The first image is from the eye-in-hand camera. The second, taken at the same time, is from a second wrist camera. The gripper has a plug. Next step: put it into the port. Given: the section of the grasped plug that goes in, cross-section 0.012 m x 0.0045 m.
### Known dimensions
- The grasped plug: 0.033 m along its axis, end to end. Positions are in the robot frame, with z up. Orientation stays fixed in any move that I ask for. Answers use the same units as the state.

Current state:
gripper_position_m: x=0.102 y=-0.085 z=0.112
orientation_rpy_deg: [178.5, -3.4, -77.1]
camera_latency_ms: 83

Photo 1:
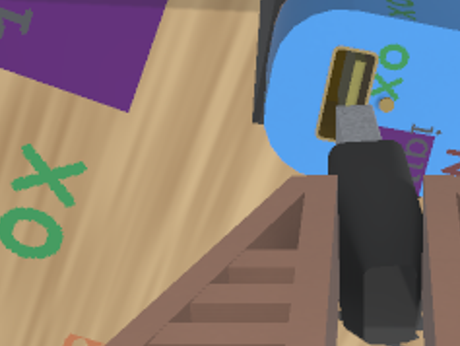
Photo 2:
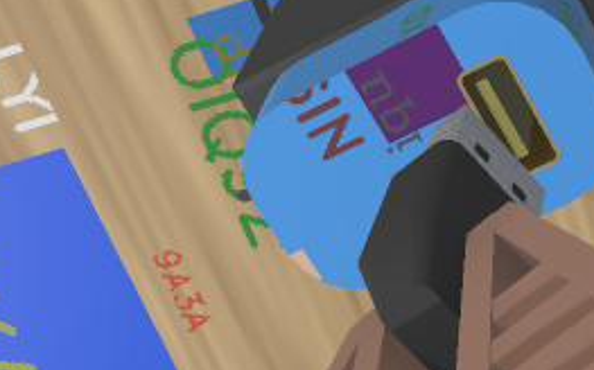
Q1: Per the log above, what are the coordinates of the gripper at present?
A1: x=0.102 y=-0.085 z=0.112

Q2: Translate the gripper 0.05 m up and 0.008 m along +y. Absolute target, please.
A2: x=0.102 y=-0.077 z=0.162
